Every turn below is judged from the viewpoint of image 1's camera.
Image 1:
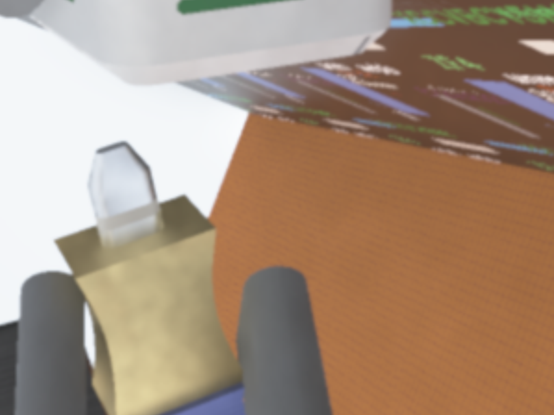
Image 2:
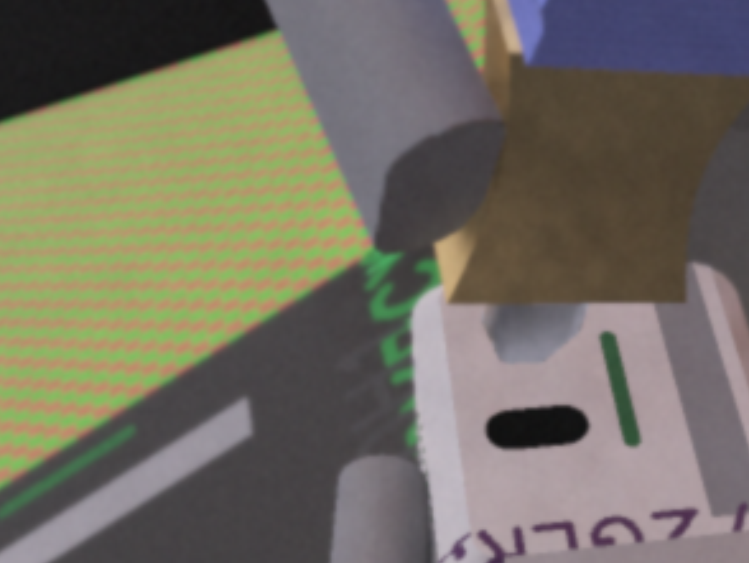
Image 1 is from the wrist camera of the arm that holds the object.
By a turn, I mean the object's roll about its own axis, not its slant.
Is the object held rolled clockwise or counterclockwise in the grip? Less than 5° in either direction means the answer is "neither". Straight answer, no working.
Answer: counterclockwise
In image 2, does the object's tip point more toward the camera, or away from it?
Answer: away
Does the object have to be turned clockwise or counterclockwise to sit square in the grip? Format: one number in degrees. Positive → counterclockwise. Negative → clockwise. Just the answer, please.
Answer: -15
